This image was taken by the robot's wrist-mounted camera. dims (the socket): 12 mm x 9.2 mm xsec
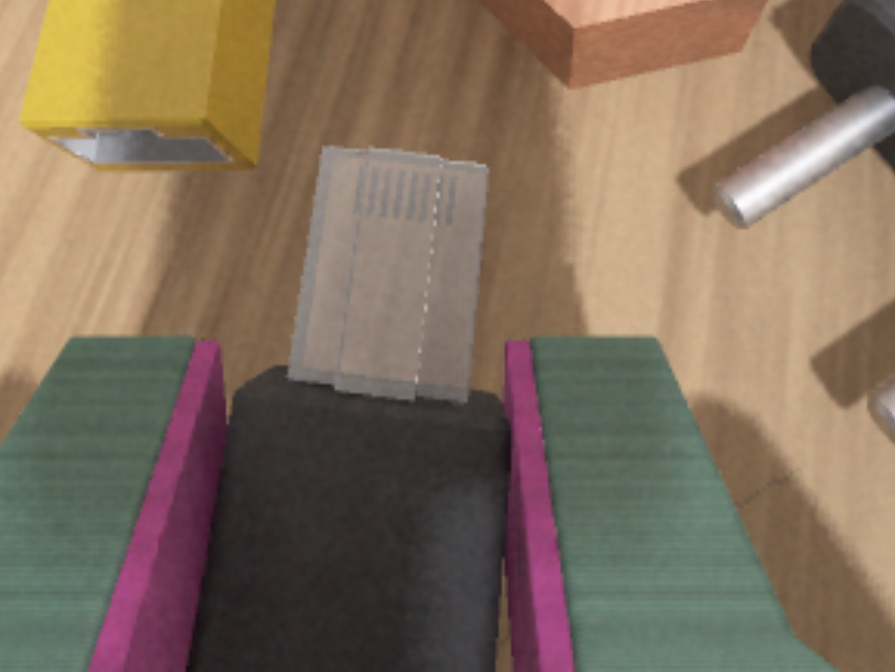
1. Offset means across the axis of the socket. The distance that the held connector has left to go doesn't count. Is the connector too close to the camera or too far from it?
Too close
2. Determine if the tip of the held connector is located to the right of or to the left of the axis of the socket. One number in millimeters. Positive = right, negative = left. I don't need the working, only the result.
19.9
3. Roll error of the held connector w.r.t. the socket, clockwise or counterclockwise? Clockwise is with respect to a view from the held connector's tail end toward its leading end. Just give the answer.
clockwise
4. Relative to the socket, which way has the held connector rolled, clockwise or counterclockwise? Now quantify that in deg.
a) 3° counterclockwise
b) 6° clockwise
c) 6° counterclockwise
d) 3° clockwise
b
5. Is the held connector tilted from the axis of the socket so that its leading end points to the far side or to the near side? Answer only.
near side
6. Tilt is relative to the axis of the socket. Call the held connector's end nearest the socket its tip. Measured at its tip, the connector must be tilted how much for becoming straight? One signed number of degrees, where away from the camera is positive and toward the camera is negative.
+10°
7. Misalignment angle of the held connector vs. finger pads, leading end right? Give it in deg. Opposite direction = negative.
7
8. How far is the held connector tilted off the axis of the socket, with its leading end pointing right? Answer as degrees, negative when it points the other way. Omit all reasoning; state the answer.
4
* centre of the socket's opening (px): [145, 150]
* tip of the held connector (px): [407, 159]
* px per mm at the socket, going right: 12.7
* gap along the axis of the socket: 2.4 mm
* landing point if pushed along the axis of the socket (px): [408, 127]
